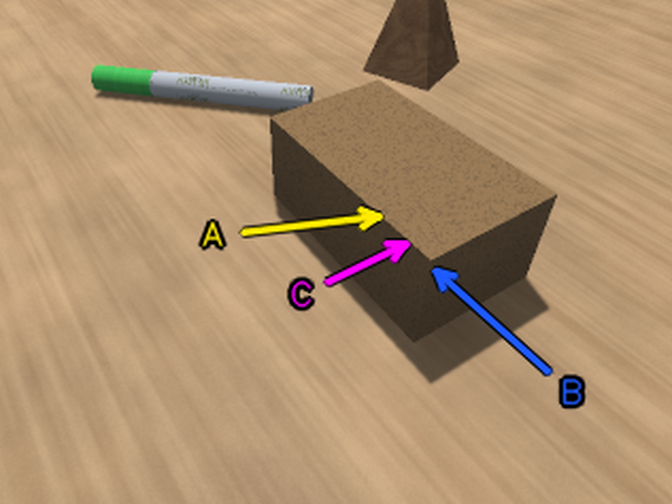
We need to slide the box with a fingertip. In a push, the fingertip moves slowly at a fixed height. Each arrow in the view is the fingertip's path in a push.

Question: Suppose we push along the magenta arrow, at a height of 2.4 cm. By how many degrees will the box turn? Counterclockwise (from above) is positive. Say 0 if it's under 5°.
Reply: 12

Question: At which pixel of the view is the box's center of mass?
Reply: [393, 194]

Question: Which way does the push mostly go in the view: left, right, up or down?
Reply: right

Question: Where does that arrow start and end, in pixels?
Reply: From [328, 282] to [405, 244]
